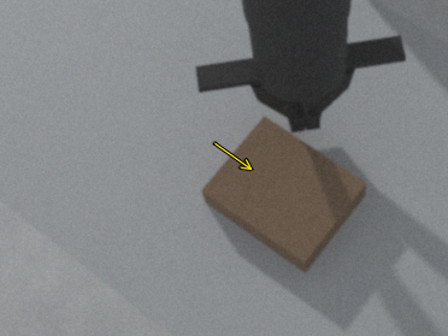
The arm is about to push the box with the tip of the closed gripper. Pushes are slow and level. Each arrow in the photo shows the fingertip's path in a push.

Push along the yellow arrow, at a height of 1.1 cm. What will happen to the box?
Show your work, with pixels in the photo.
The push goes from [214, 143] to [251, 169].
In the photo, it goes mostly right.
The center of mass is at [284, 193].
The push's line passes through the center of mass.
Pushing right, through the center of mass, slides it with almost no turn.
Answer: It slides along with almost no turn.
